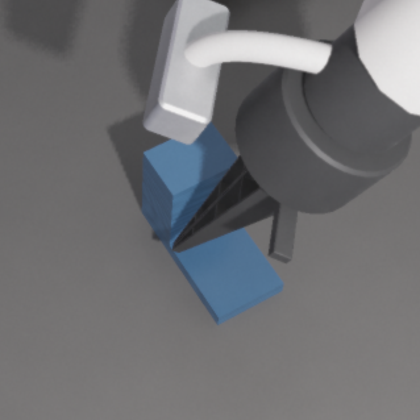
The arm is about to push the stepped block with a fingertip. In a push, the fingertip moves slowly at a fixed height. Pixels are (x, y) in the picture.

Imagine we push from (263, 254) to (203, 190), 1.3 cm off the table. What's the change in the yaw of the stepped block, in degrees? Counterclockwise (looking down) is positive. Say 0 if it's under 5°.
30
